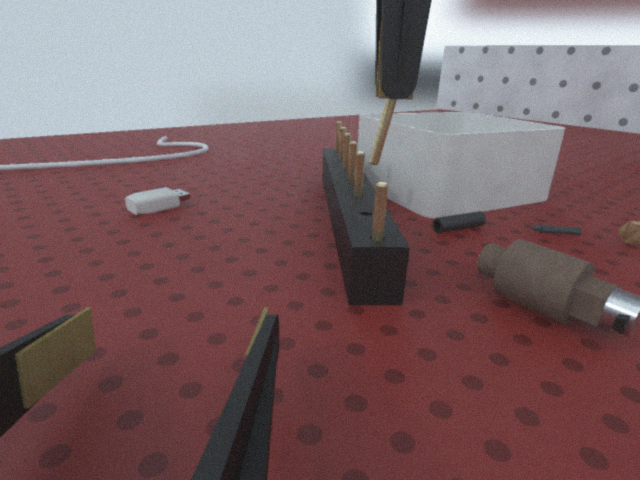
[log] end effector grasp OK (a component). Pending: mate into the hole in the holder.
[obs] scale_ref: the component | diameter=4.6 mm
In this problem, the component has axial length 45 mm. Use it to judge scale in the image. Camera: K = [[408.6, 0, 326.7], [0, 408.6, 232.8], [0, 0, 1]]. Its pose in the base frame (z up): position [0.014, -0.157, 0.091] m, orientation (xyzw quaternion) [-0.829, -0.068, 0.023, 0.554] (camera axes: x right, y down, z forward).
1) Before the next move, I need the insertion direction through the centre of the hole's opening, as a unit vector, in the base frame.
[0.00, 0.00, -1.00]

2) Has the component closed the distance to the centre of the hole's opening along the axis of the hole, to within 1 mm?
No

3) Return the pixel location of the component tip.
(373, 164)

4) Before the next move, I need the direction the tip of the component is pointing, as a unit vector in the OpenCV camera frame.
[-0.23, 0.89, 0.39]

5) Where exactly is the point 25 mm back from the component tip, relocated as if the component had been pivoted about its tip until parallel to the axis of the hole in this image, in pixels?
(378, 105)

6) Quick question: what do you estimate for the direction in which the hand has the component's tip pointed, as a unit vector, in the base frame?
[-0.19, -0.01, -0.98]

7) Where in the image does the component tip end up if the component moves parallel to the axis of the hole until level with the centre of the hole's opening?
(369, 213)

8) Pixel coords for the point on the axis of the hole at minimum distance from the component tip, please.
(370, 163)

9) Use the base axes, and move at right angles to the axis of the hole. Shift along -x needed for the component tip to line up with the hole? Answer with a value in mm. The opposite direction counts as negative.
1

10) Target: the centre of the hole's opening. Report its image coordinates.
(366, 213)

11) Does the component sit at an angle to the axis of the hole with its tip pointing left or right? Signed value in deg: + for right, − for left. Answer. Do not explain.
-11

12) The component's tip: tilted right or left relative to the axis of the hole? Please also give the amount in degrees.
Left, 11 degrees

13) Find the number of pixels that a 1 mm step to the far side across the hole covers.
0.7
